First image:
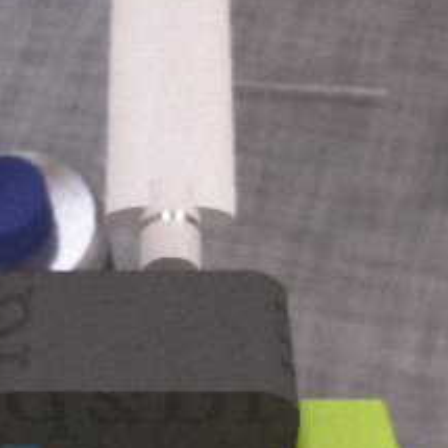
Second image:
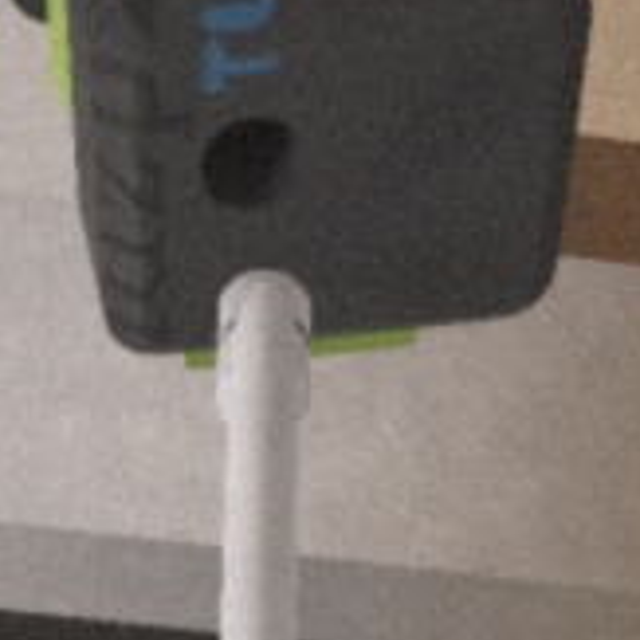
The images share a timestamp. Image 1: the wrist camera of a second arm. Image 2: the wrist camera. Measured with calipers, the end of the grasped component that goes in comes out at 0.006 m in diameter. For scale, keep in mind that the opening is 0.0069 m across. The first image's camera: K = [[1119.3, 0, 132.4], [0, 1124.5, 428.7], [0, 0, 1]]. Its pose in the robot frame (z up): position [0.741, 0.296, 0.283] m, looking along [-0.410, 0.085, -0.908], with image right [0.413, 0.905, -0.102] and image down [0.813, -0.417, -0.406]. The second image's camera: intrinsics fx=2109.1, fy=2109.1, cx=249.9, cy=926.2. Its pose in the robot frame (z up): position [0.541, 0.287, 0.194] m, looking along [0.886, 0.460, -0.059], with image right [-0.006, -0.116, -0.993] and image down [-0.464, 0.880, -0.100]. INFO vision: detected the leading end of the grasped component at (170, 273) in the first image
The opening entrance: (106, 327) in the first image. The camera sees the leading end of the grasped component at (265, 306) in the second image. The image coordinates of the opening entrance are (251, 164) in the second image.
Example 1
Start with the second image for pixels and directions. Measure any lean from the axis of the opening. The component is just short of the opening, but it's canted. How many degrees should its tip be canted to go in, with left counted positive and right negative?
+11°
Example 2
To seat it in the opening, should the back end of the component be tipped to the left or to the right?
right
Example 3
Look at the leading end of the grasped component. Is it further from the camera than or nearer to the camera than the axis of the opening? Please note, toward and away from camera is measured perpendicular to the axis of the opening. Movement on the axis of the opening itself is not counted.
further
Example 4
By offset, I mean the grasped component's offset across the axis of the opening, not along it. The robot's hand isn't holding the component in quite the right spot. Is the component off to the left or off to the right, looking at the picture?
It's off to the left.
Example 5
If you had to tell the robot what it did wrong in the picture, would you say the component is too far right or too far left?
I'd say it's too far left.
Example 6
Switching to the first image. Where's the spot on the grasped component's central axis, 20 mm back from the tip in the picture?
(170, 114)
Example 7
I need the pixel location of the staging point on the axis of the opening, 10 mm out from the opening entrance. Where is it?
(108, 253)
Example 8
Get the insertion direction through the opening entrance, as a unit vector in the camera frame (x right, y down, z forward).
[0.00, 0.80, -0.60]
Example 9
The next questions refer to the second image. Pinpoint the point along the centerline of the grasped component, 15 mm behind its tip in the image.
(262, 455)
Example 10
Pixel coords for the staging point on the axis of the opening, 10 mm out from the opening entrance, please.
(280, 252)
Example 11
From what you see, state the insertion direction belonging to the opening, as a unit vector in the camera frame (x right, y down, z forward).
[-0.18, -0.78, 0.60]
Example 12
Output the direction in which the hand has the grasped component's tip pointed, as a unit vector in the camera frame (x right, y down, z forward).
[0.02, -0.80, 0.61]
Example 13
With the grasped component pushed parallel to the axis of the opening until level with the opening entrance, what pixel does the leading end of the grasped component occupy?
(246, 246)
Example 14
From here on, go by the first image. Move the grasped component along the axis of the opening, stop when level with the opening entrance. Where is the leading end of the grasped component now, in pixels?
(171, 325)
